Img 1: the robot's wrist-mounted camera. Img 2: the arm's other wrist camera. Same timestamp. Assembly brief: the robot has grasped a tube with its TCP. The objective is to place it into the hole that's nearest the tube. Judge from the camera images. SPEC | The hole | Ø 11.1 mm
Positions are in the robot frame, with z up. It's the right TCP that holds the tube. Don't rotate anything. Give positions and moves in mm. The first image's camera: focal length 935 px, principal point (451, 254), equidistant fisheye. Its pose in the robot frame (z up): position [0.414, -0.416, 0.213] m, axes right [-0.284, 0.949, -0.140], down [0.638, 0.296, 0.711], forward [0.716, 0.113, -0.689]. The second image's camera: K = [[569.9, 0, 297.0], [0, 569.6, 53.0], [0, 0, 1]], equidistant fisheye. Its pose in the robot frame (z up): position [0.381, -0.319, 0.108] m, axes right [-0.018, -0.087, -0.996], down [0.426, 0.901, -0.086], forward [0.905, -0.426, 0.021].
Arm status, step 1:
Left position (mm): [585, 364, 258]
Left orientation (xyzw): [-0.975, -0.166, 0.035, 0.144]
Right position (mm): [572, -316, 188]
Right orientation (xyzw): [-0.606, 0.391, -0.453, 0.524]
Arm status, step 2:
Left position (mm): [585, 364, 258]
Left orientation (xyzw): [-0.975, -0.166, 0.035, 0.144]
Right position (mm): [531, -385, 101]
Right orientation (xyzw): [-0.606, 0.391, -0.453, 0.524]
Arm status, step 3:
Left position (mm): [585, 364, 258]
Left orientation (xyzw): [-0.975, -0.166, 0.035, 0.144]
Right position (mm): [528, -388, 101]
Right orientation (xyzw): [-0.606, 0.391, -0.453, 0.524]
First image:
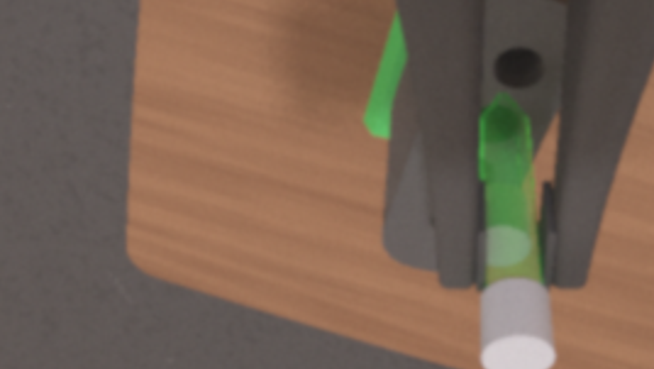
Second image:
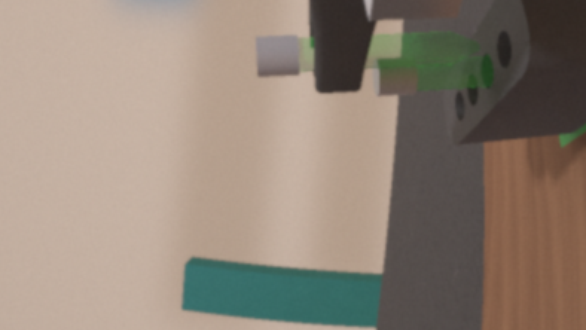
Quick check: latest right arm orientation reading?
[-0.606, 0.391, -0.453, 0.524]

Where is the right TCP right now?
[528, -388, 101]

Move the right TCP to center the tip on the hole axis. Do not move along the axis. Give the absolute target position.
[525, -385, 101]
